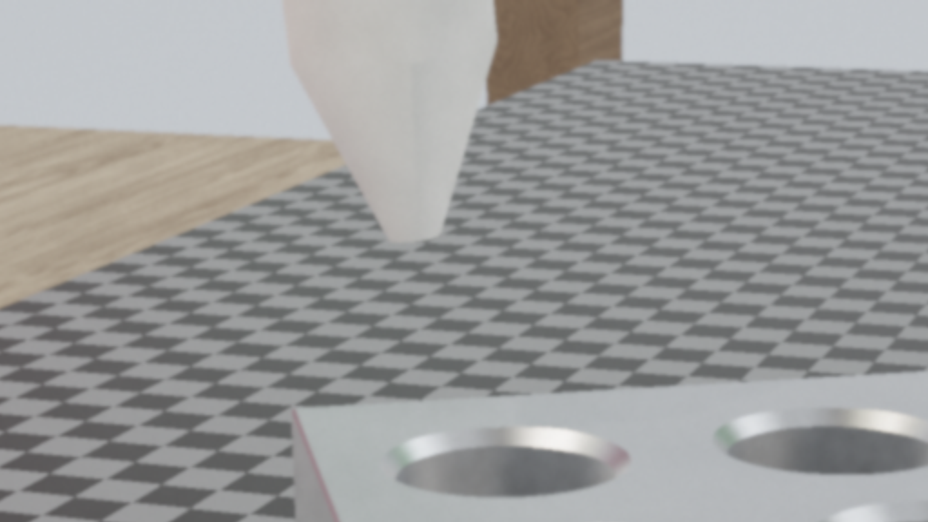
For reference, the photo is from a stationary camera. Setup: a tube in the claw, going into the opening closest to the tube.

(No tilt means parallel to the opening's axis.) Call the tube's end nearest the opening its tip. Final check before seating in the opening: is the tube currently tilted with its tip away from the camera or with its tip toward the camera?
It is tilted with its tip 2.4° toward the camera.
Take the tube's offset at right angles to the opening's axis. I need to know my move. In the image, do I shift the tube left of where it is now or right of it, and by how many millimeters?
Right of it, 9 mm
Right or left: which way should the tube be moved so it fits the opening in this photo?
right
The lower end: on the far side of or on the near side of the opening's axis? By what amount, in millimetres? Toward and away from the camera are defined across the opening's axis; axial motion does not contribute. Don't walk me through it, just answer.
5 mm to the far side
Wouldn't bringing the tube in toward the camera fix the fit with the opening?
Yes
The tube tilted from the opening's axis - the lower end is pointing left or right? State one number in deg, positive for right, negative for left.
5.2
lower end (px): (414, 237)
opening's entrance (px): (505, 460)
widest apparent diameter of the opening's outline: 219 px
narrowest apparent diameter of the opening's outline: 62 px
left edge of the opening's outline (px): (396, 462)
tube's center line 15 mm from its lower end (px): (398, 96)
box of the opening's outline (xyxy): [395, 431, 615, 492]
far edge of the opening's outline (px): (503, 431)
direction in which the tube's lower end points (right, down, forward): [0.11, 0.96, 0.27]
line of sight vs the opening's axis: 73.7°
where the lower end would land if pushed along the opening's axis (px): (419, 450)
